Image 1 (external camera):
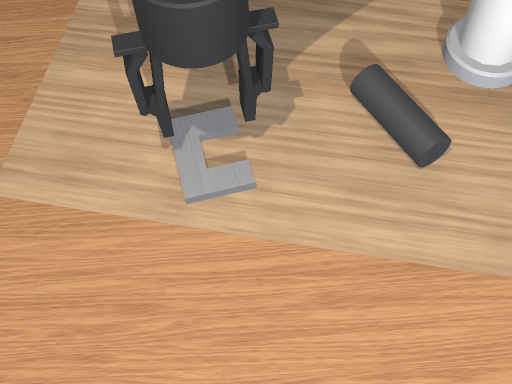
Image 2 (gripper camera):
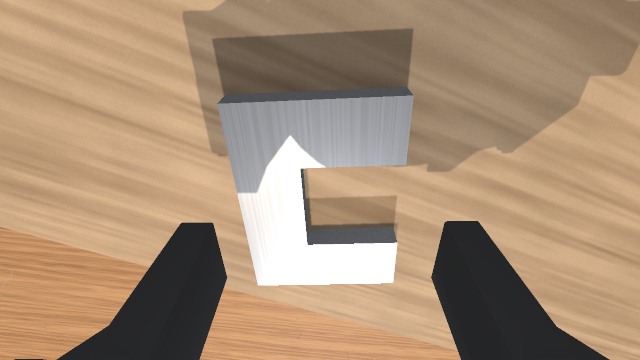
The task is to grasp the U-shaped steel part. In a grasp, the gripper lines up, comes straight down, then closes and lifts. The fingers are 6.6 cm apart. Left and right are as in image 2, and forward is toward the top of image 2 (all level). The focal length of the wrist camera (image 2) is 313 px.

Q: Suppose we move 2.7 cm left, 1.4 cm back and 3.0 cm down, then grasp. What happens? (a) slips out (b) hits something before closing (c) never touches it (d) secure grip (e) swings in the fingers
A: c
